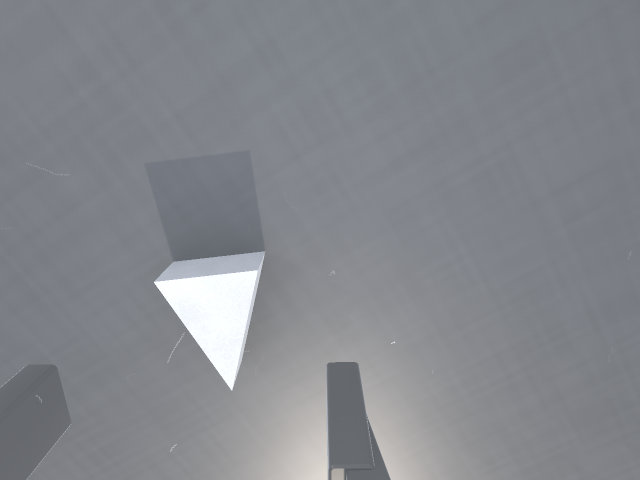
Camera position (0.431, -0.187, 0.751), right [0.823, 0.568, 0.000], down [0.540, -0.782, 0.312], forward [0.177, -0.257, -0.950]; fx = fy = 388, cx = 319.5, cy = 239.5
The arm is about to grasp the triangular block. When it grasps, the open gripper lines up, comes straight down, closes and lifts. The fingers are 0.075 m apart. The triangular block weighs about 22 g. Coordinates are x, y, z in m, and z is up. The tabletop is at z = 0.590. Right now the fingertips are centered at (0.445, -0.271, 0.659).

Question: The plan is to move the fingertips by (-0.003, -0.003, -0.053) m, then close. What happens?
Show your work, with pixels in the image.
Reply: Open fingertips: (136, 309) and (315, 307)
Their height above the table: 0.016 m
Way in: clear.
The fingers overlap it by 0.006 m from their tips.
Width at the pads: 0.034 m
Once gripped, the pads press on it about 20° from head-on.
Weight: about 22 g
Center of mass: (221, 304), 0.001 m horizontally from the middle of where it's gripped
The pads can hold that.
Answer: It's held firmly, and lifts cleanly.

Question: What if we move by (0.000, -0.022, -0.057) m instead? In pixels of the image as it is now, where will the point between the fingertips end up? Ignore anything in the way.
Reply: (210, 339)

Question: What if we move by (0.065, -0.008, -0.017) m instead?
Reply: (355, 460)

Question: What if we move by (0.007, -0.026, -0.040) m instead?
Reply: (210, 377)

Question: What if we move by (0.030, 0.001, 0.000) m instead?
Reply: (284, 438)

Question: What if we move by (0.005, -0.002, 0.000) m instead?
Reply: (208, 406)

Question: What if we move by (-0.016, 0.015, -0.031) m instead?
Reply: (203, 282)
